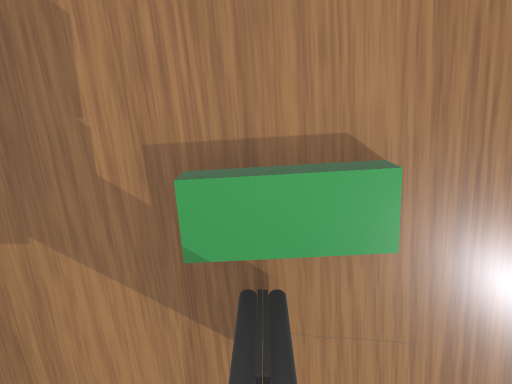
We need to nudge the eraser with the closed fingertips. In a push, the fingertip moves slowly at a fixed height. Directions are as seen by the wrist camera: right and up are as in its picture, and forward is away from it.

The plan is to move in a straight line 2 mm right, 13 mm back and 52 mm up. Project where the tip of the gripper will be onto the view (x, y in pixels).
(272, 135)

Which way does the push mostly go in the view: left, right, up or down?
up

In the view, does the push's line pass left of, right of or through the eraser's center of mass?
Left of it

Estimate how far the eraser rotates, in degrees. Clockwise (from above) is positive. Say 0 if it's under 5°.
57
